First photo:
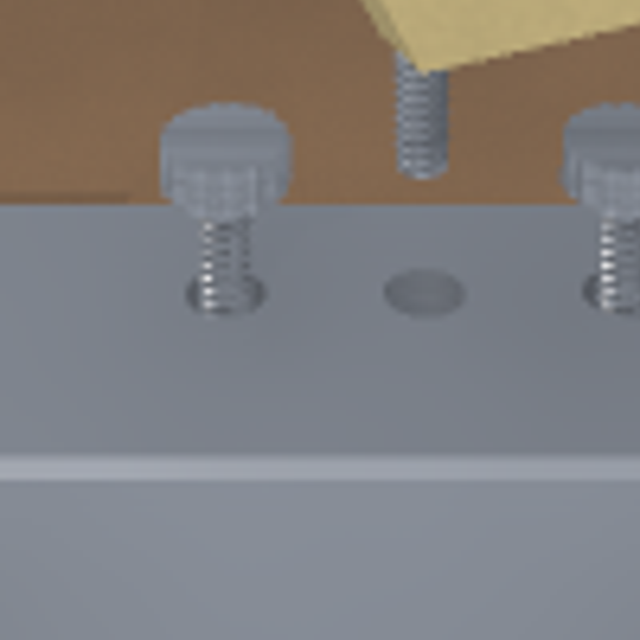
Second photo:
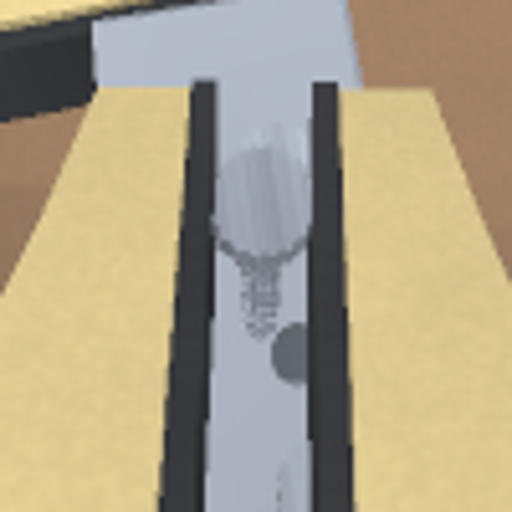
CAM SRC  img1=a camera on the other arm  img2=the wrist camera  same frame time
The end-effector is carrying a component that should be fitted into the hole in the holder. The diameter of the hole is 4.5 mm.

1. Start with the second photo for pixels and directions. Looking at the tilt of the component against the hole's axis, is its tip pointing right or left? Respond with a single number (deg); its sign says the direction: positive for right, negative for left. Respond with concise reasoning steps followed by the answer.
Tip at [261, 319]
20 mm back along its center line: [262, 227]
If it were straight, that would be at [263, 230]
The difference has a component of 0.2 px left
At about 14.45 px/mm, that's 0.2 / 14.45 = 0.0 mm
Its tail end leans asin(0.0 / 20) = 0° that way
Answer: 0
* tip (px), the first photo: [422, 165]
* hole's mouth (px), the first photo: [424, 292]
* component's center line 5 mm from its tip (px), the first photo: [422, 79]
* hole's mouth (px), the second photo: [298, 354]
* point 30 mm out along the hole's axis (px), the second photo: [307, 226]
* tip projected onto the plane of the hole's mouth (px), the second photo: [260, 356]
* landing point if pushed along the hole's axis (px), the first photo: [420, 326]
